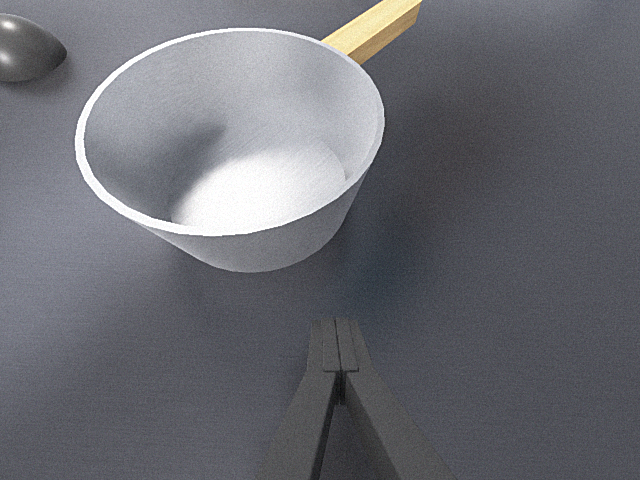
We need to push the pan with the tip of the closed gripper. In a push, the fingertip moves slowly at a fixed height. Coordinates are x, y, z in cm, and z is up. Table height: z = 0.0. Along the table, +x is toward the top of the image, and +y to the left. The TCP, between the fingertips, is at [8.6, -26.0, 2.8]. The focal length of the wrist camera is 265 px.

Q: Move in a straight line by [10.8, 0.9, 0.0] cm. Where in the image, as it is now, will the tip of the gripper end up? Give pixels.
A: [316, 156]

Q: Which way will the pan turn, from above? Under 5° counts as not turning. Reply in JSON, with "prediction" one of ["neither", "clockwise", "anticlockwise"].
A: {"prediction": "anticlockwise"}
